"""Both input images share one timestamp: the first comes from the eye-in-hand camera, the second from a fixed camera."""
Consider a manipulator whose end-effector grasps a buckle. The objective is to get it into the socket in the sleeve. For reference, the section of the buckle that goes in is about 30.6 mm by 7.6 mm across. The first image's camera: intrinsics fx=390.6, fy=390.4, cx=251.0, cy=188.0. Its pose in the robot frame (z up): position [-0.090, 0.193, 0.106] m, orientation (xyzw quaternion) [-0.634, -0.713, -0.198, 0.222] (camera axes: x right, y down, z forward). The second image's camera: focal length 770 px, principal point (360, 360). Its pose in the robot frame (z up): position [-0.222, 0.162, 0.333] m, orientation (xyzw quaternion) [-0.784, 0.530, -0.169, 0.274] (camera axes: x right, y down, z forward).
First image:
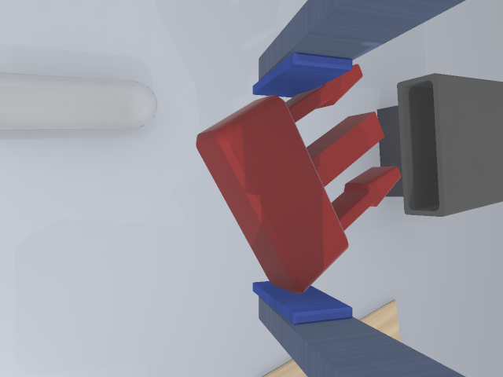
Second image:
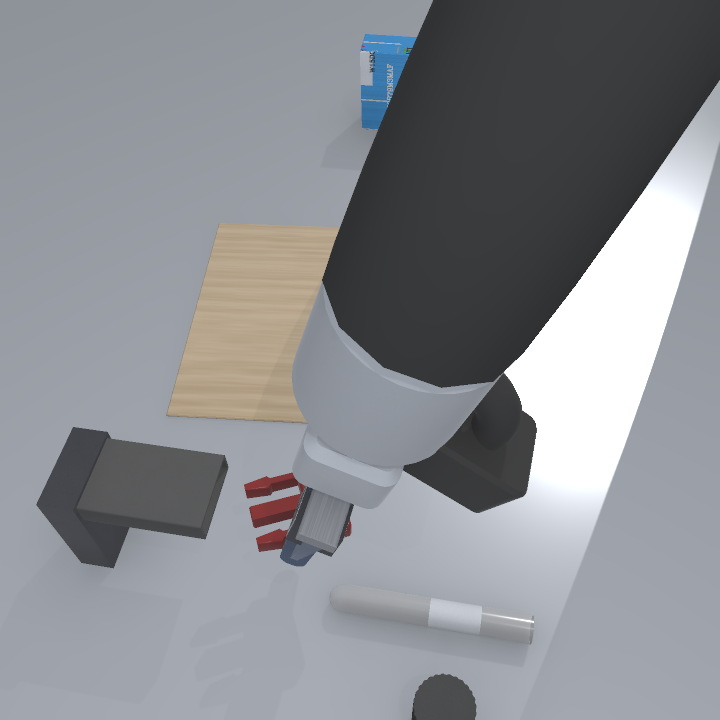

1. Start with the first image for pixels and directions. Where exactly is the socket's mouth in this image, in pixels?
(420, 147)
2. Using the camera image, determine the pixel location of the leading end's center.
(367, 125)
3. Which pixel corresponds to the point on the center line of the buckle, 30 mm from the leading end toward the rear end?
(275, 197)
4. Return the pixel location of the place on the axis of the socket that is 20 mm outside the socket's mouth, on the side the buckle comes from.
(366, 150)
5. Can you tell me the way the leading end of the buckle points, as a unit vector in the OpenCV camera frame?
[0.72, -0.53, 0.46]
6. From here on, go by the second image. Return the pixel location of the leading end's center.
(251, 517)
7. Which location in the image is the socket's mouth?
(215, 496)
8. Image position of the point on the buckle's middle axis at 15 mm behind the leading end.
(287, 508)
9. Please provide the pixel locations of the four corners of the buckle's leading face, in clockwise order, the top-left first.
(243, 484), (245, 492), (259, 552), (257, 544)
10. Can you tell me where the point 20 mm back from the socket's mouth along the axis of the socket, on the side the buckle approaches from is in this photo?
(262, 503)
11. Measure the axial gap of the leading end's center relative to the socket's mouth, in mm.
16.5 mm
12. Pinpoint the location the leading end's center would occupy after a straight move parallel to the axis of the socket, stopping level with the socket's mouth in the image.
(212, 511)
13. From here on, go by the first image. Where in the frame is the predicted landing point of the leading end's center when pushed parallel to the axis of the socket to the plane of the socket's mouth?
(410, 125)
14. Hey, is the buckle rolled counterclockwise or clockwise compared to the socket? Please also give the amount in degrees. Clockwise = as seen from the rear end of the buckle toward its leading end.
0.0°
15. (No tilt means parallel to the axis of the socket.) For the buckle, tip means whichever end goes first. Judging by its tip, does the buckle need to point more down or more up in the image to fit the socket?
down
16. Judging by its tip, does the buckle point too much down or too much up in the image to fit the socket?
up
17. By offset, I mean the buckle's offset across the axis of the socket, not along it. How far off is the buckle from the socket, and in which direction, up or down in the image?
5.6 mm up
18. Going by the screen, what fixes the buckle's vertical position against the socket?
Bring it lower
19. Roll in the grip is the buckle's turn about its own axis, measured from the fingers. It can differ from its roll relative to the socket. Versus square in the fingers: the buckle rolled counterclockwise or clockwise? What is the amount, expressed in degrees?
Clockwise, 0.7°
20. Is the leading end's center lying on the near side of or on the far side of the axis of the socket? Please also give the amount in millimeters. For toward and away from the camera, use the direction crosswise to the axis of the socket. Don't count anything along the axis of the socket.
Far side, 2.7 mm
